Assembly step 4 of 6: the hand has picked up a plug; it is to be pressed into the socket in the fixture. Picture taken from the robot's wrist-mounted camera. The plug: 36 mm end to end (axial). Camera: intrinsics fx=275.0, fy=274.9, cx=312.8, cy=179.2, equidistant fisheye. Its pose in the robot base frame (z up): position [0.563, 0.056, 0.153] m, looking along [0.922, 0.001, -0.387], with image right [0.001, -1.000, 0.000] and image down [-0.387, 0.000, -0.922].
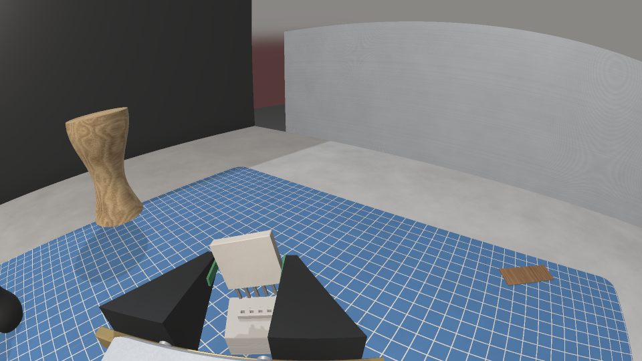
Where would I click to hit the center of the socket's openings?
(265, 310)
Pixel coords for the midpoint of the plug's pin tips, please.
(262, 295)
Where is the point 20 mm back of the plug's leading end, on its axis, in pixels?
(250, 265)
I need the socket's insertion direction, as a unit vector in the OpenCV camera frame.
[0.00, 0.92, 0.39]
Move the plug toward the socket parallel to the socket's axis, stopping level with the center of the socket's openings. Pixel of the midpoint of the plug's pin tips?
(265, 310)
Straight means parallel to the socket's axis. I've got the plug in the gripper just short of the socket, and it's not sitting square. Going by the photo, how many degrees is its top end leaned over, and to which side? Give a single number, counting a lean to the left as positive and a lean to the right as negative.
11°
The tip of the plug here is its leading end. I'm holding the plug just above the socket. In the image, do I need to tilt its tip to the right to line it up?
No
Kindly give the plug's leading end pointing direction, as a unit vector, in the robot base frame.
[-0.11, -0.22, -0.97]
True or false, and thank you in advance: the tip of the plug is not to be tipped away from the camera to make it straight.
False
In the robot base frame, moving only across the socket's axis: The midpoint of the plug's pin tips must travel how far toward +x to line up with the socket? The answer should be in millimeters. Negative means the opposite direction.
0.0
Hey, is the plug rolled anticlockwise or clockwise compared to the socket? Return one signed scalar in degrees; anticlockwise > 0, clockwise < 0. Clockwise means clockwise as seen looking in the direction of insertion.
-7
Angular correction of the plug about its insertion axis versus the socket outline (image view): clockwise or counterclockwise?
counterclockwise
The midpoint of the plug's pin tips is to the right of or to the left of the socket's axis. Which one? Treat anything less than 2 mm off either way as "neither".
neither
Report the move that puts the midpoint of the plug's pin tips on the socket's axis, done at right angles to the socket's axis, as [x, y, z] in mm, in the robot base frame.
[0.0, 0.0, 0.0]
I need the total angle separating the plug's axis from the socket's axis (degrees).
14
